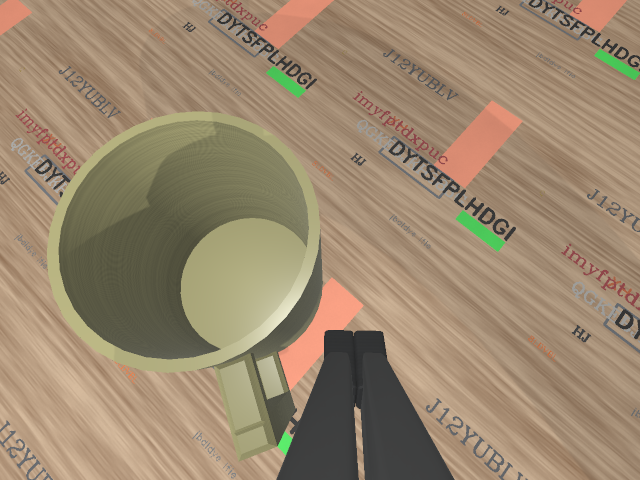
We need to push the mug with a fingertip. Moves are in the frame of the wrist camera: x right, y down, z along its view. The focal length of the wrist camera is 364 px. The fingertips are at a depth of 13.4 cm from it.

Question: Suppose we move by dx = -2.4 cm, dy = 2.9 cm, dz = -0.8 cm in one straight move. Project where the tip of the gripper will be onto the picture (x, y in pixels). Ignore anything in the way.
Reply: (285, 433)

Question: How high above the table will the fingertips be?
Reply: 6.9 cm

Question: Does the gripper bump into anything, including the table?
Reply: Yes
